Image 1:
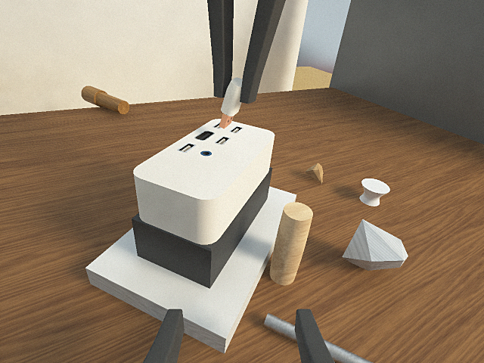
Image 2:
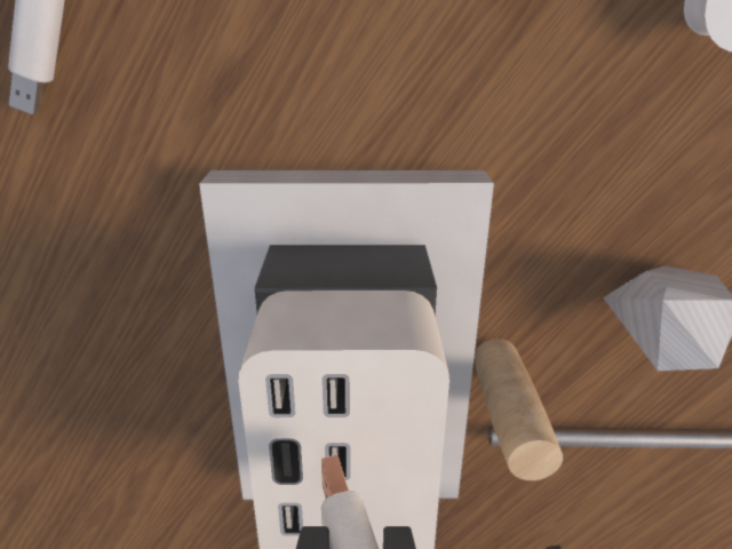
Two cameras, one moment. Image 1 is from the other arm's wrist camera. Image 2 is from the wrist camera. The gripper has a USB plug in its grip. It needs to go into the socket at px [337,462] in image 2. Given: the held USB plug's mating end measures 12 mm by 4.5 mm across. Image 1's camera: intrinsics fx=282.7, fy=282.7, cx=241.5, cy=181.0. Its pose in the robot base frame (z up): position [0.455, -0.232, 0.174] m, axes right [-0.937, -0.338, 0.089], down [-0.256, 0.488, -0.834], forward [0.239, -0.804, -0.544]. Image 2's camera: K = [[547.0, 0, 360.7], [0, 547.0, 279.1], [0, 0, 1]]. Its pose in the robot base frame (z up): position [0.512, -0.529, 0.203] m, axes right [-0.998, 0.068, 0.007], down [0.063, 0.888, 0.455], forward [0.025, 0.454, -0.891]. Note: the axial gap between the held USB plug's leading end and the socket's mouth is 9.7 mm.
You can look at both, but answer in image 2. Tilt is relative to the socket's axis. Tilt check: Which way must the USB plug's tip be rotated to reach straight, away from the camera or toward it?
The tip must be rotated 5° away from the camera.
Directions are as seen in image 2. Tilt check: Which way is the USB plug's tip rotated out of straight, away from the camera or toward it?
The tip is rotated 5° toward the camera.
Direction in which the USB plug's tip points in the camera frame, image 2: [-0.28, -0.52, 0.81]
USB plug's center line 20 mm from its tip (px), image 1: [232, 101]
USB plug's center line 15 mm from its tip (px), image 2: [343, 519]
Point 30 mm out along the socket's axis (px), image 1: [224, 100]
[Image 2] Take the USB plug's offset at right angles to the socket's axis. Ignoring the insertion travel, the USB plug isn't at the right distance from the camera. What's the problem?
It's too close to the camera.
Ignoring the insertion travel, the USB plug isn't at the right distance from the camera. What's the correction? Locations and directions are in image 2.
Move it farther from the camera.
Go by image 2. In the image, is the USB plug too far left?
Yes
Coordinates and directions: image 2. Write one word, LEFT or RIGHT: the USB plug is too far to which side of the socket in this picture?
LEFT
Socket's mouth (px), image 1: [222, 140]
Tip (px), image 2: [329, 470]
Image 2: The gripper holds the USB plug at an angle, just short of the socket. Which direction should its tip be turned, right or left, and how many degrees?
Right, 16 degrees
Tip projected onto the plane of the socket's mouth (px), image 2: [331, 444]
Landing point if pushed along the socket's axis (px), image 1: [224, 136]
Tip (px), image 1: [225, 124]
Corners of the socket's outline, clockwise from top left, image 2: [328, 445], [346, 445], [346, 477], [329, 477]
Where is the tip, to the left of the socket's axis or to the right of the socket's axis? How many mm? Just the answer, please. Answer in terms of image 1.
1.2 mm right
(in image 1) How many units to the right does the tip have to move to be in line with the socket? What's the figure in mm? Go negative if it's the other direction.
-1.2
